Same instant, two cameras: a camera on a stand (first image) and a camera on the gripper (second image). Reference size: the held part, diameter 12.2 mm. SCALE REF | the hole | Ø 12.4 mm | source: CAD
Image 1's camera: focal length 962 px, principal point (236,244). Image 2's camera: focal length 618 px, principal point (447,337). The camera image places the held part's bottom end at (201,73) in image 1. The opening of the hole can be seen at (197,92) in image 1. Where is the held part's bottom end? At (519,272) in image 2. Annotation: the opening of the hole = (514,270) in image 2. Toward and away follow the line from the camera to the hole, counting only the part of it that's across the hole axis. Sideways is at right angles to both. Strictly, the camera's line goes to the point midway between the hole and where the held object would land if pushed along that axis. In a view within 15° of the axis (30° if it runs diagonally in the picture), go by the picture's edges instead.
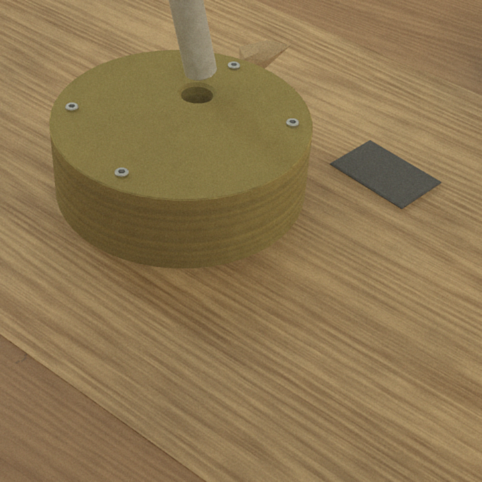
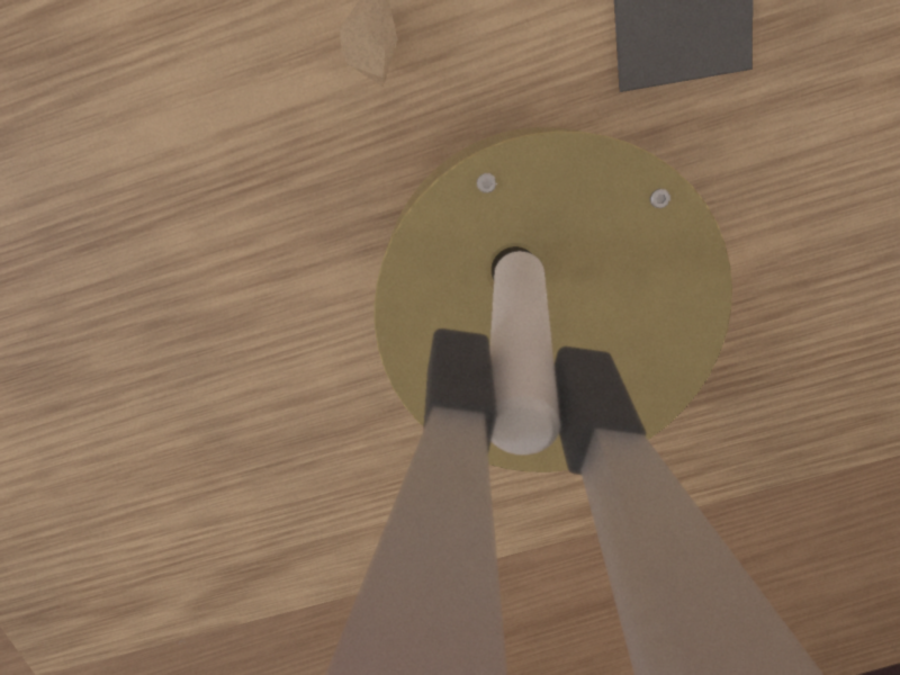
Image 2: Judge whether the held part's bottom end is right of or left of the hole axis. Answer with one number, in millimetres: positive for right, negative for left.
1
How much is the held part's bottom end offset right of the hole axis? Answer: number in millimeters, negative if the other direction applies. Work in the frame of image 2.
1
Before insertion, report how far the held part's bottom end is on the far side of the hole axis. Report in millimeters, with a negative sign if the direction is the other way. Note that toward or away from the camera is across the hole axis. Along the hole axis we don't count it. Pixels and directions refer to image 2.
-1
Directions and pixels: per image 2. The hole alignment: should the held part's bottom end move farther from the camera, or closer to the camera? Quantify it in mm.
farther, 1 mm
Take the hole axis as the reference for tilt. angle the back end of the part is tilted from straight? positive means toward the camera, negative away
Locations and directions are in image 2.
-6°
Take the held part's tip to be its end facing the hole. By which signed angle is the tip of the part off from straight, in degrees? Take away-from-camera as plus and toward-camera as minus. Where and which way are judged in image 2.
-6°
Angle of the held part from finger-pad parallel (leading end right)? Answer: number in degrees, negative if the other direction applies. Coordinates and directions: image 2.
5
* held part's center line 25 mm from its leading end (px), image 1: (189,14)
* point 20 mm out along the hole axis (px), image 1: (198,46)
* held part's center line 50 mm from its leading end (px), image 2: (521,388)
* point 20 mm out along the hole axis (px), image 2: (525,292)
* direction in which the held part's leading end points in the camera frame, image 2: [0.09, -0.51, 0.86]
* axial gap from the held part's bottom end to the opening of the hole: 8 mm
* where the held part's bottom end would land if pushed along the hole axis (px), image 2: (515,264)
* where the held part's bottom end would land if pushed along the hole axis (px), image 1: (200,91)
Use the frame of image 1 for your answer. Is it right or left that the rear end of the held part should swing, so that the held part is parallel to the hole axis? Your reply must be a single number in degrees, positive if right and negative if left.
12
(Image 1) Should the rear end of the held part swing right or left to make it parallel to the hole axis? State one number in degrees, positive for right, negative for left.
12
